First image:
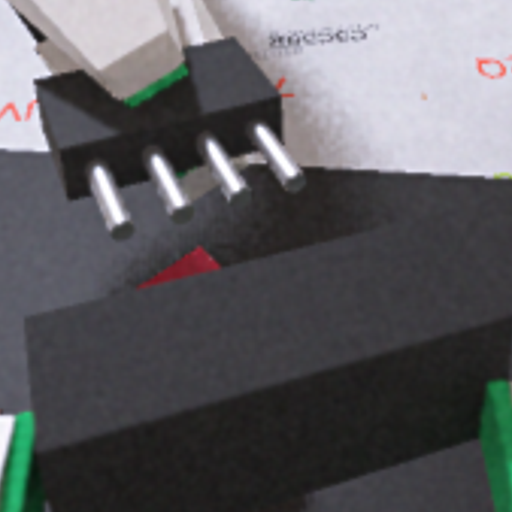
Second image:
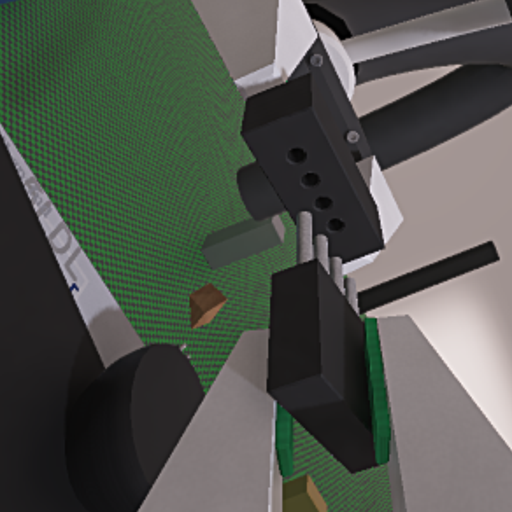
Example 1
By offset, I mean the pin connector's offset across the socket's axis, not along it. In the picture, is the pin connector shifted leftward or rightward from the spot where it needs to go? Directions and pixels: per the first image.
It's shifted leftward.
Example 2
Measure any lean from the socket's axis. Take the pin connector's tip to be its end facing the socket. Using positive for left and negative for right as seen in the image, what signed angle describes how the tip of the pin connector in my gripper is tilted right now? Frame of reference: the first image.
-6°
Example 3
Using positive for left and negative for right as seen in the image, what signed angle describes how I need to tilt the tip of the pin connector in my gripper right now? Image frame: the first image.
6°
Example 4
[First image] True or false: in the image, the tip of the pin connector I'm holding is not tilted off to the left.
True
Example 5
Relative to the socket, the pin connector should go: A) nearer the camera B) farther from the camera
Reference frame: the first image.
B
